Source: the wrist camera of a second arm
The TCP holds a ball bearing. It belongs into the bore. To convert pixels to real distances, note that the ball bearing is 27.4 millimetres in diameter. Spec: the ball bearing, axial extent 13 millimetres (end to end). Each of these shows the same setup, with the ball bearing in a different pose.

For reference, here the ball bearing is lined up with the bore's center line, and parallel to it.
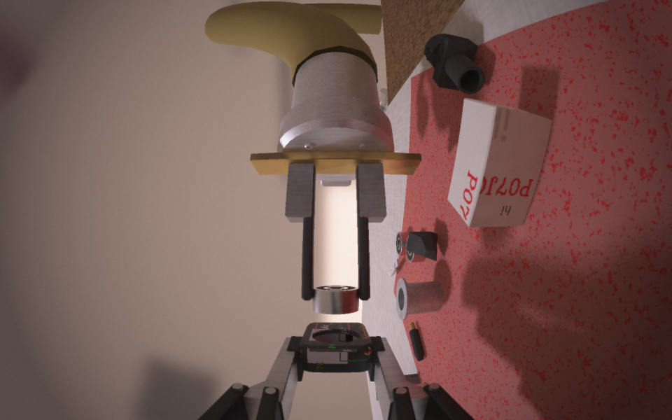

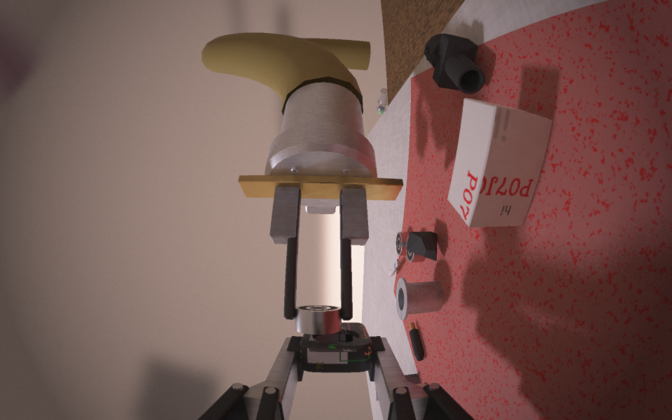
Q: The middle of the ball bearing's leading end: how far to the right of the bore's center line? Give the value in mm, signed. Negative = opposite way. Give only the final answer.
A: -10
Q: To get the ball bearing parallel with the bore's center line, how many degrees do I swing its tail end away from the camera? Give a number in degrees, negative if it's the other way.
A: -4
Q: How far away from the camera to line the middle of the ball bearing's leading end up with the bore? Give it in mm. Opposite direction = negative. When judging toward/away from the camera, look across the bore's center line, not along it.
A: +2
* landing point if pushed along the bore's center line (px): x=318, y=336

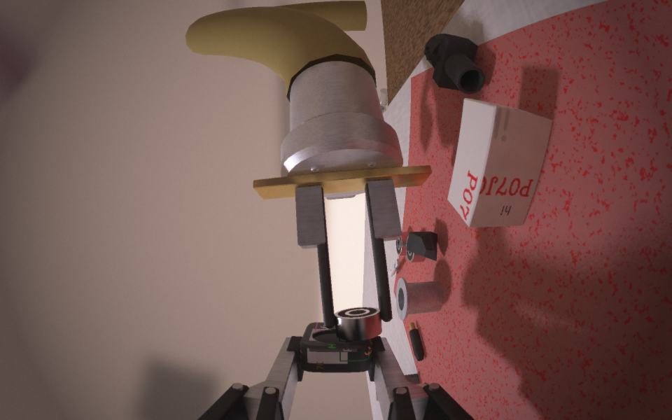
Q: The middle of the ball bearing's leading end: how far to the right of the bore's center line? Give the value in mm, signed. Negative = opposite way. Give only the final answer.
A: +14
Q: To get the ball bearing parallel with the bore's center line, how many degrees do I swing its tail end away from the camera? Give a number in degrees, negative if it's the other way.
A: +1
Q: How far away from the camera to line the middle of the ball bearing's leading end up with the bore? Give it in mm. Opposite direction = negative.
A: +1
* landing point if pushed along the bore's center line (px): x=359, y=335

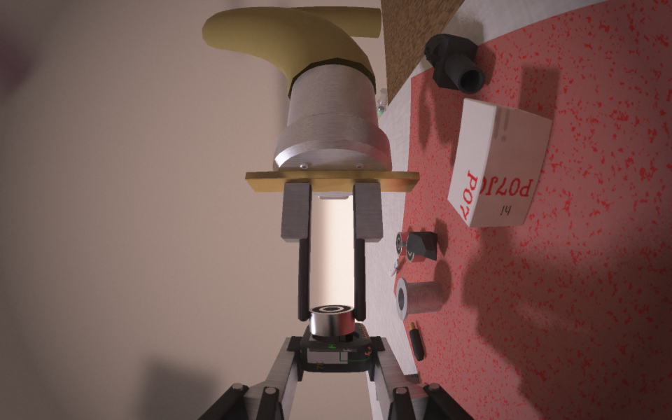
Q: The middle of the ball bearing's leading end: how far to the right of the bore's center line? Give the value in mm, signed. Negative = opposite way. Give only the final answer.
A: -2
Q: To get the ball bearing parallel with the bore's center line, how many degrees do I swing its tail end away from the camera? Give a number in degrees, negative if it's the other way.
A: 0
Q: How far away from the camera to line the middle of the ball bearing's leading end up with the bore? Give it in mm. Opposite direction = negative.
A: -1
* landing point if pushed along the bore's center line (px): x=332, y=335

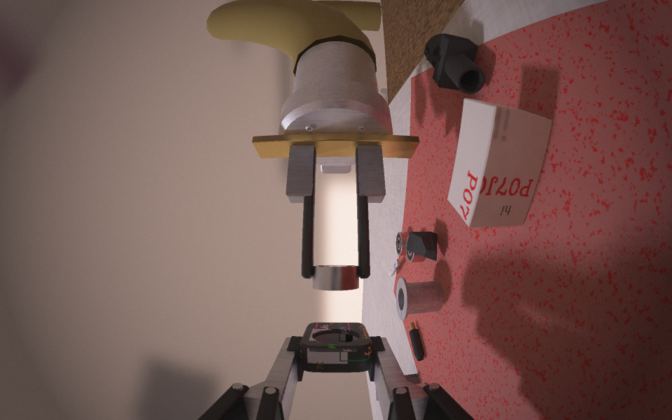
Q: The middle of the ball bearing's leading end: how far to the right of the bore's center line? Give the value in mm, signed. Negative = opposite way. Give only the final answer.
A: 0
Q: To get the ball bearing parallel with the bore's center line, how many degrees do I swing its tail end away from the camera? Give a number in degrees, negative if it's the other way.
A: 0
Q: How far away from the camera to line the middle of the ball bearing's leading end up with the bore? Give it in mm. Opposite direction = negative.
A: 0
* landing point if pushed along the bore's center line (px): x=335, y=335

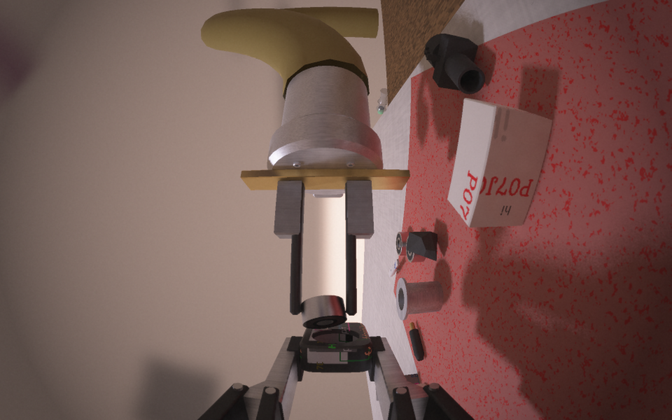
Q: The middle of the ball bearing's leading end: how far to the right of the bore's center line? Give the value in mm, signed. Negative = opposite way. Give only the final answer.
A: -6
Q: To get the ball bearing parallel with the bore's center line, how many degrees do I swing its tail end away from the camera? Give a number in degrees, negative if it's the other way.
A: -31
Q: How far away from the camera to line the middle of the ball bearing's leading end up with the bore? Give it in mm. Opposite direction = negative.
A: -3
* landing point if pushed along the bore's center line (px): x=325, y=334

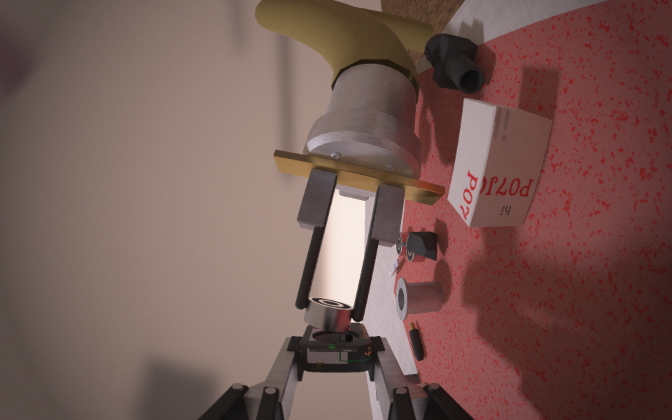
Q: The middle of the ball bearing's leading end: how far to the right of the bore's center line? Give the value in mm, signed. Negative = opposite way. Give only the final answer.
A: -6
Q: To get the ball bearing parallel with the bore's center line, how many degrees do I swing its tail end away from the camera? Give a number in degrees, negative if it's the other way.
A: -1
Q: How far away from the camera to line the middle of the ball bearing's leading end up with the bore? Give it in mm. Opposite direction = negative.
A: +3
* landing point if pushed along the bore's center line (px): x=326, y=336

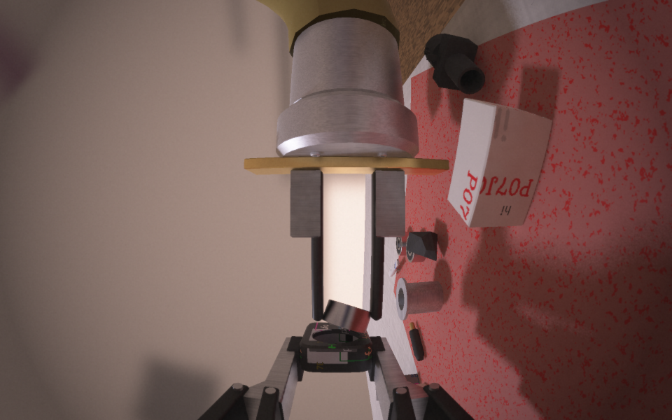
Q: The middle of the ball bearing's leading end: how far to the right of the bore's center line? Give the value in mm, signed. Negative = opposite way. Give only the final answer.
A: +5
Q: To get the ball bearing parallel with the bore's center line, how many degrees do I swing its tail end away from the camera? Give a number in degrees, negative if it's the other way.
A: -12
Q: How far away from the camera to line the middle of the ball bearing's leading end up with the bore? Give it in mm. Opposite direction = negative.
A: 0
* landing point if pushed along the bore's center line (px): x=343, y=335
